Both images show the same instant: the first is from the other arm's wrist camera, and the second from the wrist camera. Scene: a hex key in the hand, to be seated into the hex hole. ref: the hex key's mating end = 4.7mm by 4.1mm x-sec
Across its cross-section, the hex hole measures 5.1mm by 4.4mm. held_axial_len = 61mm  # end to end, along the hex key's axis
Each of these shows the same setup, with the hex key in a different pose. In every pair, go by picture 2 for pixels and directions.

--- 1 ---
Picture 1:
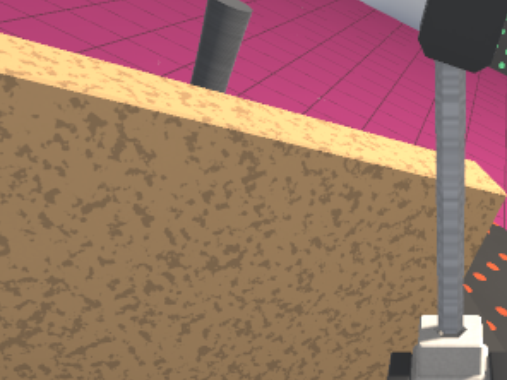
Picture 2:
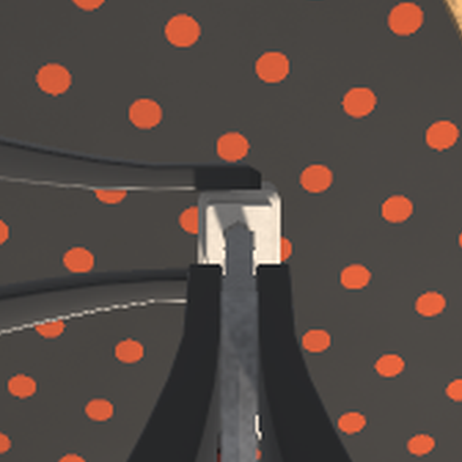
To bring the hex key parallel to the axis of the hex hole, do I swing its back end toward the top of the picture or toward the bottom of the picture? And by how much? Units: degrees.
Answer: 0°
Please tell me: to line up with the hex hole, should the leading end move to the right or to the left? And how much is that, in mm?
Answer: 0 mm
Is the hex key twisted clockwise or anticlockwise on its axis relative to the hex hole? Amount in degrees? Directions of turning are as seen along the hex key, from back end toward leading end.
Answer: 0°
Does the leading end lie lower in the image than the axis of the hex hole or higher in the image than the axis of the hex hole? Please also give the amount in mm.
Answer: 0 mm
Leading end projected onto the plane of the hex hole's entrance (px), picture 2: [239, 239]

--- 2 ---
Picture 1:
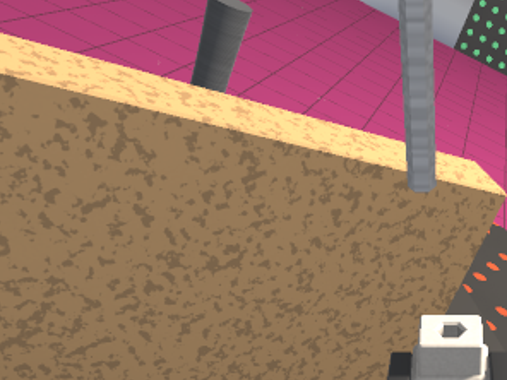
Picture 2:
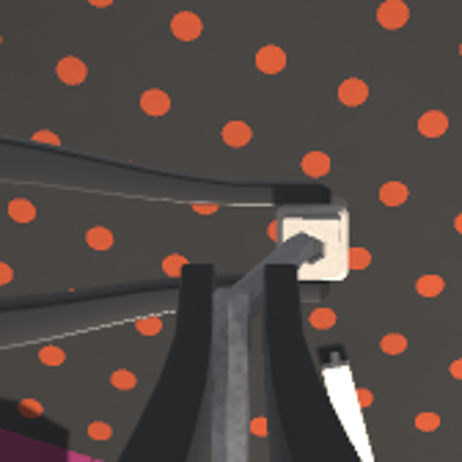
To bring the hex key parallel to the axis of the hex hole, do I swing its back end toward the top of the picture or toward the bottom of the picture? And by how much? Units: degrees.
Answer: 0°
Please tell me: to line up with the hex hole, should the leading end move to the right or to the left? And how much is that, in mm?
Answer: 1 mm right
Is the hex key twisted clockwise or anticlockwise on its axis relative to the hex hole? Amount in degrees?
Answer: 1° clockwise
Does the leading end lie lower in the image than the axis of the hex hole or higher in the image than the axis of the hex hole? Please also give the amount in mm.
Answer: 5 mm higher
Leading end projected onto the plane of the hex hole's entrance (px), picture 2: [307, 224]

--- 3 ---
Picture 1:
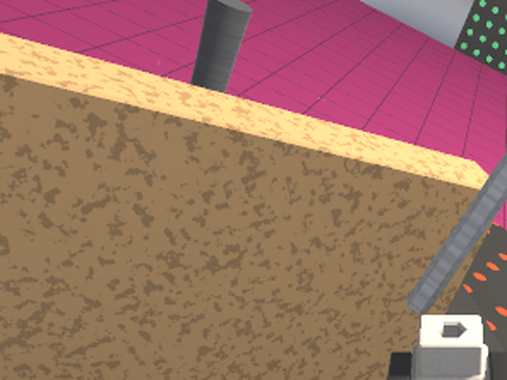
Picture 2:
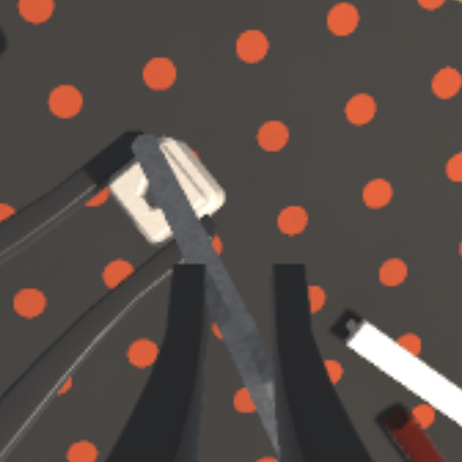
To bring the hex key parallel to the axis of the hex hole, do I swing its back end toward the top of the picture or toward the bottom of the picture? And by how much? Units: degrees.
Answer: 24° up
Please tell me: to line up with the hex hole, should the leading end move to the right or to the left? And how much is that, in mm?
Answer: 1 mm right
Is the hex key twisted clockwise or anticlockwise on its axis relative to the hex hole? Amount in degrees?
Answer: 16° clockwise
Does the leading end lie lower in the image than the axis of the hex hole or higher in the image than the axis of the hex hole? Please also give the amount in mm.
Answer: 7 mm higher
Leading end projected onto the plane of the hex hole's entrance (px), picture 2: [147, 146]

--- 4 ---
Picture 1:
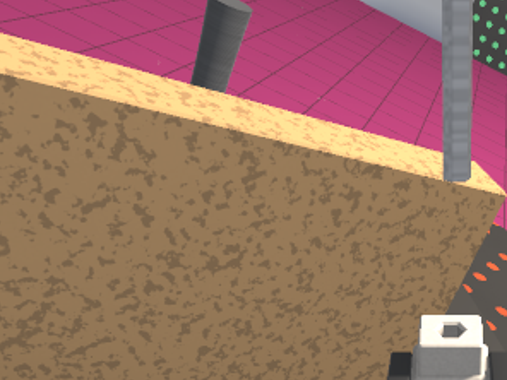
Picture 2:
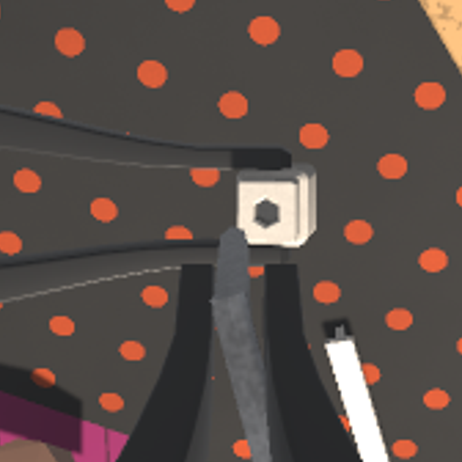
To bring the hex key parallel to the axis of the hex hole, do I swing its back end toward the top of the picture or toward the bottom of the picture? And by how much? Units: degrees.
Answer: 0°
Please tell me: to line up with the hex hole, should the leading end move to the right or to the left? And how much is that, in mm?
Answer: 1 mm right
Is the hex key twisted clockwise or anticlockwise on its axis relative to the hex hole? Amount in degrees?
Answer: 15° anticlockwise
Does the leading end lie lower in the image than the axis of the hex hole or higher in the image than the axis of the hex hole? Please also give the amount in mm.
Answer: 1 mm lower
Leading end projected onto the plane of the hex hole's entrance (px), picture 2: [261, 217]
